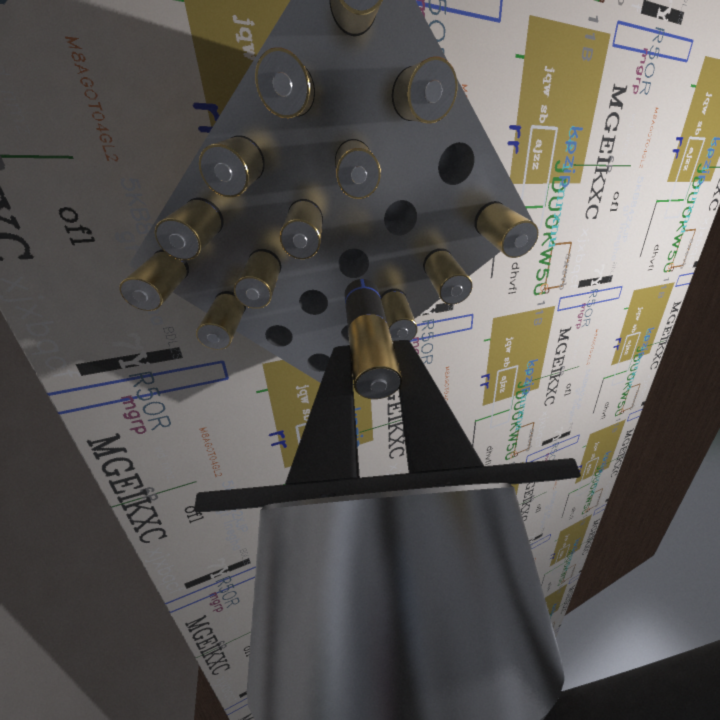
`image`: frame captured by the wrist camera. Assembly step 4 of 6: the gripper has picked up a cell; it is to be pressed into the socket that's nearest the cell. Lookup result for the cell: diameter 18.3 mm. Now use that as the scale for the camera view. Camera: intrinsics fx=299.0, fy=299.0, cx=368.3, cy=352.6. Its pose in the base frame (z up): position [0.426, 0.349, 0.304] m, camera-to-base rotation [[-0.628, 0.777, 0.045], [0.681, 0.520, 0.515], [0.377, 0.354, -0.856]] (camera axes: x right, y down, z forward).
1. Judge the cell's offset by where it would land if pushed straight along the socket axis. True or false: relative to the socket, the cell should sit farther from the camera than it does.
False
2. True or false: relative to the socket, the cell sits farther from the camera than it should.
True
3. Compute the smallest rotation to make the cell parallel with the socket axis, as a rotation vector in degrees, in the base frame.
[2, -1, -1]
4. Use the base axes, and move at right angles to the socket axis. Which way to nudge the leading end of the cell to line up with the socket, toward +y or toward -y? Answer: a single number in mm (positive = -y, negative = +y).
3.3
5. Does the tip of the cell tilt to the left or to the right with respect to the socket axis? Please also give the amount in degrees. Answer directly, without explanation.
left, 0.9 degrees
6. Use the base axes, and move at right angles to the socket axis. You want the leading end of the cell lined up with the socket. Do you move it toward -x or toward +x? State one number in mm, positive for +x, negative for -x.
-0.1
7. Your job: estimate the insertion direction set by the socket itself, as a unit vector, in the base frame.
[-0.40, 0.00, -0.92]
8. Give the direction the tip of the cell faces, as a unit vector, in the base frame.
[-0.41, -0.04, -0.91]
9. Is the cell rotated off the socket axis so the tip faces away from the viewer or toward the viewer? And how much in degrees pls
toward, 2.4 degrees
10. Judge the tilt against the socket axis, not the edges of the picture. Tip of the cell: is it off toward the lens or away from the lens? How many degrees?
Toward the lens, 2.4°
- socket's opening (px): (353, 263)
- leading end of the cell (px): (361, 294)
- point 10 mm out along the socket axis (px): (354, 270)
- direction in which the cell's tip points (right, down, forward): [-0.11, -0.66, 0.74]
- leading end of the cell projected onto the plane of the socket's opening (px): (357, 267)
